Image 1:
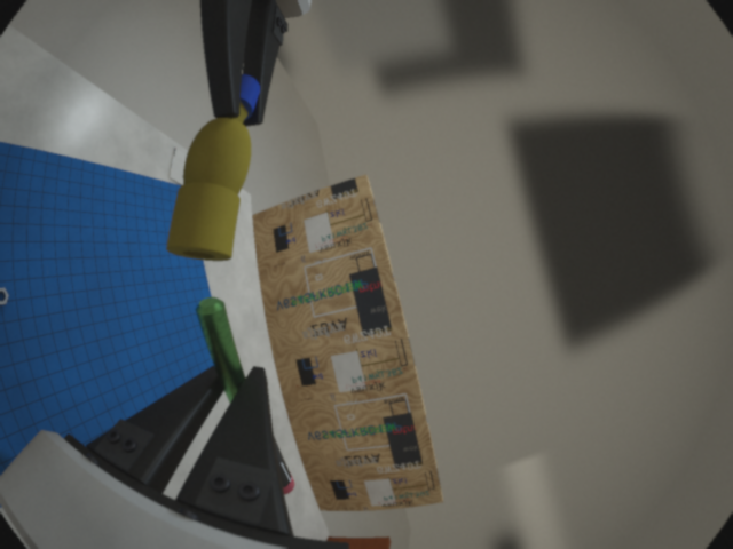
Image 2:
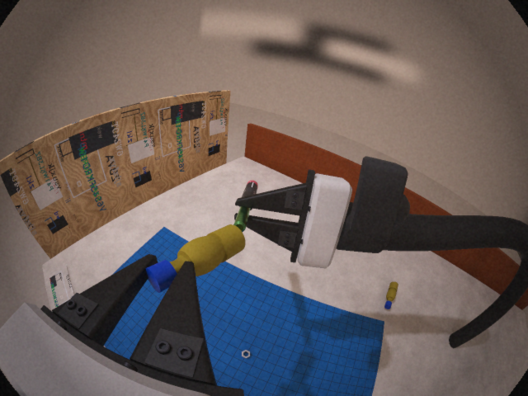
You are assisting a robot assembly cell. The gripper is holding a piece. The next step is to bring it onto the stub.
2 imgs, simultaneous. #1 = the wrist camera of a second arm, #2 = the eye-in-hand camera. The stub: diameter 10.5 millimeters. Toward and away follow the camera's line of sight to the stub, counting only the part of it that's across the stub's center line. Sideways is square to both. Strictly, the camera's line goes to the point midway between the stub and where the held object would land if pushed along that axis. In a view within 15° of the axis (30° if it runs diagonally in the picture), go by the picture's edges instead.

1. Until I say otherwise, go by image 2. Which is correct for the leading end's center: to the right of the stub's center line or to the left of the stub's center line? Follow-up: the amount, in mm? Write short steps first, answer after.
Leading end at (234, 238), stub at (239, 227)
Gap along the axis ≈ 15.4 mm
Pushed straight on, it lands at (237, 228)
Its miss has a component of 1.8 px left
Scale that way ≈ 1.22 px/mm
Offset = 1.8 / 1.22 = 1.5 mm
So: Left, 1.5 mm
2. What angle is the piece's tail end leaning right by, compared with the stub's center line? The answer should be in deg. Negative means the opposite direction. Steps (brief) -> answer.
Leading end at (234, 238)
50 mm back along its center line: (180, 266)
If it were straight, that would be at (219, 283)
The difference has a component of 44.9 px left
At about 1.77 px/mm, that's 44.9 / 1.77 = 25.4 mm
Its tail end leans asin(25.4 / 50) = 31° that way, so its leading end points right
So: -31
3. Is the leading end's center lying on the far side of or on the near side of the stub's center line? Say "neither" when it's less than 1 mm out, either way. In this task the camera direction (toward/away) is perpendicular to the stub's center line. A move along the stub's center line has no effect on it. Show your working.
Image 2: leading end at (234, 238), stub at (239, 227)
Image 1: leading end at (198, 255), stub at (208, 301)
Let g be the gap along the axis, d the offset away from image 2's camera, and s the offset to the right in image 2
s ≈ -1.4 mm
In image 2 it looks 8.7 mm out along the axis: 0.47 g + 0.88 d + 0.01 s = 8.7
In image 1 it looks 14.9 mm out along the axis: 0.91 g + 0.32 d - 0.28 s = 14.9
Solving: g = 15.3 mm, d = 1.7 mm
So: Far side
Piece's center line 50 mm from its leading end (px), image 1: (229, 122)
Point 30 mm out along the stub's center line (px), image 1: (191, 209)
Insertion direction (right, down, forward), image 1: [-0.02, 0.92, 0.39]
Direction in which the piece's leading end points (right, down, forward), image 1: [-0.04, 0.99, -0.14]
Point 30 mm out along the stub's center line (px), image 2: (233, 247)
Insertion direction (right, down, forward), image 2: [0.02, -0.31, 0.95]
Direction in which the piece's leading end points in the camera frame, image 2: [0.53, -0.20, 0.83]
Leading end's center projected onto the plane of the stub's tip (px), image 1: (208, 299)
